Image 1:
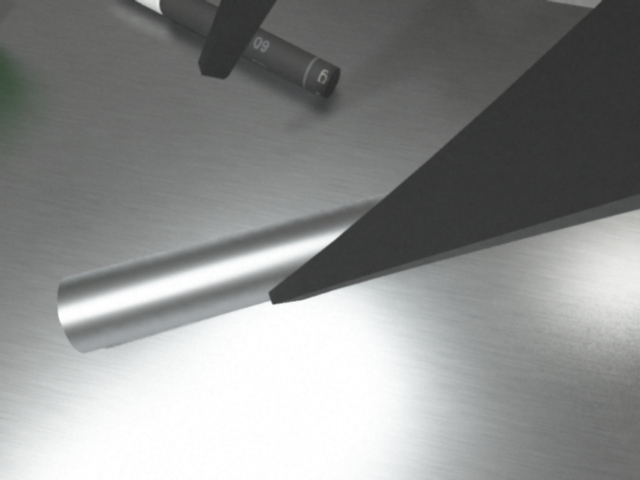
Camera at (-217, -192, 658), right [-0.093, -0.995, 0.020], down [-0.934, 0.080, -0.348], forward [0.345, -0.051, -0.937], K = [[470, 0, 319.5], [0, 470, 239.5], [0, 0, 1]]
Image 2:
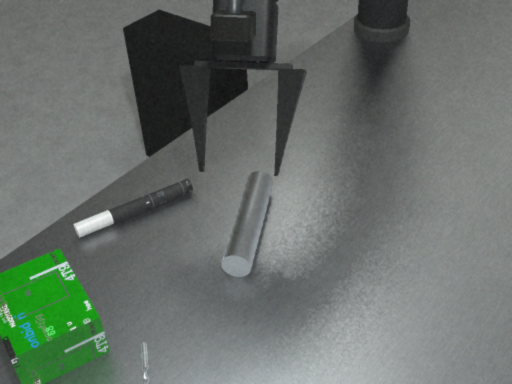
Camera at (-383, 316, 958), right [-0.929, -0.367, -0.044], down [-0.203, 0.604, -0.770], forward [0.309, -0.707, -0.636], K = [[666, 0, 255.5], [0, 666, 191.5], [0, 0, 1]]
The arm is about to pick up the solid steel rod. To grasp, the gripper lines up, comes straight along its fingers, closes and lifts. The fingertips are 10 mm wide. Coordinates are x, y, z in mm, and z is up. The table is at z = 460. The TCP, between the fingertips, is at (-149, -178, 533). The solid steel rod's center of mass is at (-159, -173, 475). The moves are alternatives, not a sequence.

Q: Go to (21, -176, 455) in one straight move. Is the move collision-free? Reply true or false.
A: false

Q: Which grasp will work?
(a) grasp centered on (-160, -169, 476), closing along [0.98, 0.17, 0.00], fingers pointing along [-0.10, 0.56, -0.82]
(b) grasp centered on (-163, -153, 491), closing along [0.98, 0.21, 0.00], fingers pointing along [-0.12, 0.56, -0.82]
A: (a)

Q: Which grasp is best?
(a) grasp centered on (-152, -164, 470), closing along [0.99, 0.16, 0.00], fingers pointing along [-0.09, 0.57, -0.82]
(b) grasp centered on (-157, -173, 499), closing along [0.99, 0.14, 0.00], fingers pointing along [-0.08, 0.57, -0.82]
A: (a)

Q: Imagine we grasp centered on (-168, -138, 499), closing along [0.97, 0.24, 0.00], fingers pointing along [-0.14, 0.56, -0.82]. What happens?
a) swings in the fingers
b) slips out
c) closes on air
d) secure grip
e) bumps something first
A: c

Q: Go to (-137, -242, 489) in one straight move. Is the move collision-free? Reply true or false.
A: true

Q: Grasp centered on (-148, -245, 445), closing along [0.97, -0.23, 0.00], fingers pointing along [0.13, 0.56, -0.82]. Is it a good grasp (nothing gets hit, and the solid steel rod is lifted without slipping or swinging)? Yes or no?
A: No

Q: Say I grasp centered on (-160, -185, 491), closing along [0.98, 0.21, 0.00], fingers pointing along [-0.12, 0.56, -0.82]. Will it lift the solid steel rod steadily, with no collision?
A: No.

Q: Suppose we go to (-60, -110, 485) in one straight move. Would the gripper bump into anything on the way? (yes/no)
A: no

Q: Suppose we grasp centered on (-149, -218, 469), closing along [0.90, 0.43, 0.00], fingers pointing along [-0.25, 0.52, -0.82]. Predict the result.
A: It swings in the fingers, since they grip too far from its center of mass.

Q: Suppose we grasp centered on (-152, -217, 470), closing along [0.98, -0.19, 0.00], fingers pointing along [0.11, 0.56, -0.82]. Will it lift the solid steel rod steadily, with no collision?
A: No.

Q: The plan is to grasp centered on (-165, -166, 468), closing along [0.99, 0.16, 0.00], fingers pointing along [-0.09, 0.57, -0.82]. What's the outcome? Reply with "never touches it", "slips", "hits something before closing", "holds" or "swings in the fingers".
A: holds

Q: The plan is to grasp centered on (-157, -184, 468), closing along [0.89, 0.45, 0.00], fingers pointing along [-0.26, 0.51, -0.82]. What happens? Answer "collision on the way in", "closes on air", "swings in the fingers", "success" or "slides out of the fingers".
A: swings in the fingers
